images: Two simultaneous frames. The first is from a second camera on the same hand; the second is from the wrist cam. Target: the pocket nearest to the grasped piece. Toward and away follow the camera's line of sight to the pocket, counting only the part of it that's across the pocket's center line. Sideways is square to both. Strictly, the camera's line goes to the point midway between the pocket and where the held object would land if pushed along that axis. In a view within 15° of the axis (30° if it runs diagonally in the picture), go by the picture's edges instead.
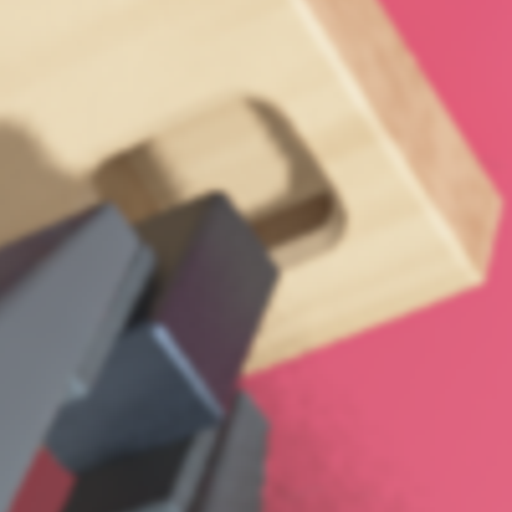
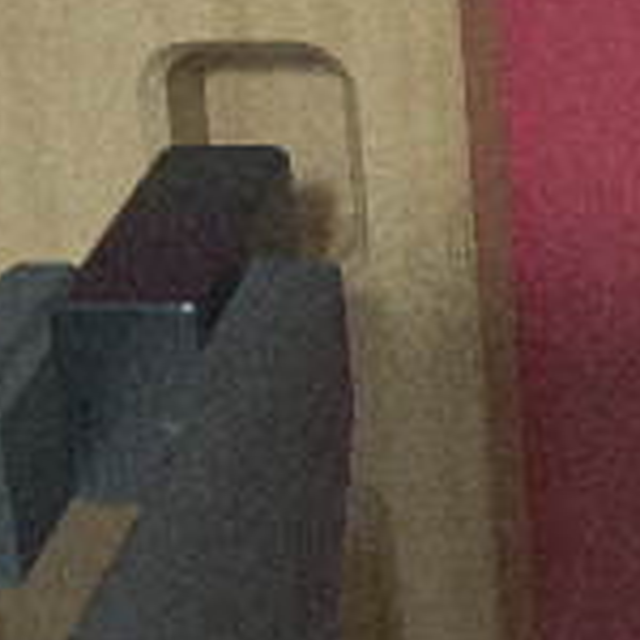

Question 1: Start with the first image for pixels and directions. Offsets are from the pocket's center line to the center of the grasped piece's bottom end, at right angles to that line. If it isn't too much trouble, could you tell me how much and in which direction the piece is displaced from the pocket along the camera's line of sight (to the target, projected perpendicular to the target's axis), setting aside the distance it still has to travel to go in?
1.2 mm away from the camera

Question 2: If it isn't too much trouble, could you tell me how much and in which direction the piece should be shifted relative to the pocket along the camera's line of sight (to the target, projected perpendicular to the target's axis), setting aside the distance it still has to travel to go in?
1.2 mm toward the camera

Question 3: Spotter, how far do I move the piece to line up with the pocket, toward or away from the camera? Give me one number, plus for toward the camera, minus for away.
+1.2 mm
